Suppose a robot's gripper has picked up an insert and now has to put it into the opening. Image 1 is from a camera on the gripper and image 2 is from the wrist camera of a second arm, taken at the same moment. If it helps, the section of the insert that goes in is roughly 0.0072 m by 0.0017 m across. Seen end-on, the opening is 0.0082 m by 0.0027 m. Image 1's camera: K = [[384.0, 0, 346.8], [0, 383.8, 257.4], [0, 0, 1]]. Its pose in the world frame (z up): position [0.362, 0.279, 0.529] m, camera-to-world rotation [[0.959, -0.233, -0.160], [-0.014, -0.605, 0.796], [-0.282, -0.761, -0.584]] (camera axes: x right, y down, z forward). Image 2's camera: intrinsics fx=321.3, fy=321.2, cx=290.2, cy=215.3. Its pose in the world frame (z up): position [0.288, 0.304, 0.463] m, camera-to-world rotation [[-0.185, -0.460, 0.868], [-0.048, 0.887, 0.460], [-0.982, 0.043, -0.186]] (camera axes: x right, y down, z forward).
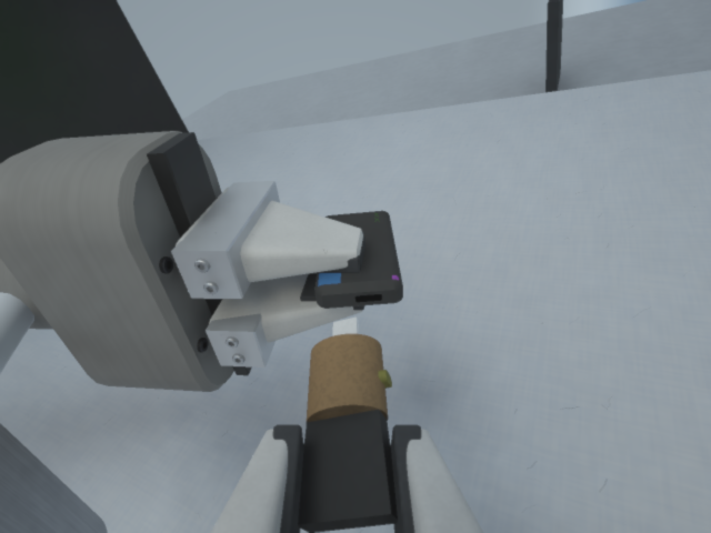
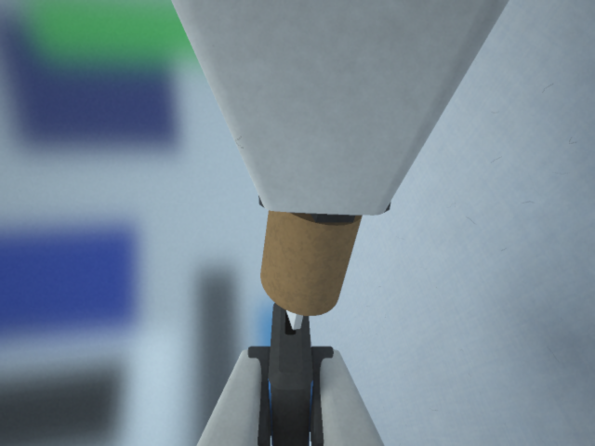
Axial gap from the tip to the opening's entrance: 9 mm
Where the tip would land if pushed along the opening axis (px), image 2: (292, 344)
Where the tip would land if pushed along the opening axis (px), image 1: (345, 300)
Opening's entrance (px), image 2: (290, 321)
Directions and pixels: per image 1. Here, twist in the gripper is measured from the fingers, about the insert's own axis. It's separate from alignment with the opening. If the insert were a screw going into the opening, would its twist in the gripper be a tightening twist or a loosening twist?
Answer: It would be a loosening twist of 21 degrees.
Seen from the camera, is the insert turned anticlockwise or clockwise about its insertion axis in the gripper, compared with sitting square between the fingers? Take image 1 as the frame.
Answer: Anticlockwise
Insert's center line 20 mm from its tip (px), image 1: (346, 385)
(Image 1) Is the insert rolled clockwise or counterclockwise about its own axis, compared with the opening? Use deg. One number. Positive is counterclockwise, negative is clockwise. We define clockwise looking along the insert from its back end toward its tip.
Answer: 15
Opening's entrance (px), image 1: (368, 298)
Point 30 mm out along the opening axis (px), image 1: (374, 379)
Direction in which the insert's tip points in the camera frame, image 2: [-0.15, 0.87, 0.47]
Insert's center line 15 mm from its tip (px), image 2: (303, 261)
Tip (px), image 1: (345, 321)
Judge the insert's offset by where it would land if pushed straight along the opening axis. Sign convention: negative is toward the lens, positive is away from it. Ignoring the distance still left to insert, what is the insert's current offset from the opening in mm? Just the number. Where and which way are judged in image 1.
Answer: 1
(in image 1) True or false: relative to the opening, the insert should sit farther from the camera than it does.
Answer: False
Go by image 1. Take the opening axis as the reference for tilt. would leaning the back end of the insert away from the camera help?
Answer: no
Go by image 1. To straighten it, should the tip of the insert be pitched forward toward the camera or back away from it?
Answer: The tip should be pitched back away from the camera.
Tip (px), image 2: (292, 316)
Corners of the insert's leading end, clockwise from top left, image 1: (332, 322), (356, 316), (358, 320), (335, 325)
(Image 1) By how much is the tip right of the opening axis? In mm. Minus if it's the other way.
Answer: -7
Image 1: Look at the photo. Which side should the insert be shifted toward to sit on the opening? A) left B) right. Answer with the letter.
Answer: B
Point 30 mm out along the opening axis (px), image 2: (290, 216)
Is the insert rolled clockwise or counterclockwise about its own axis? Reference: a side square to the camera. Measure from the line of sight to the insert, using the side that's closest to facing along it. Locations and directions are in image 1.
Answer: Counterclockwise
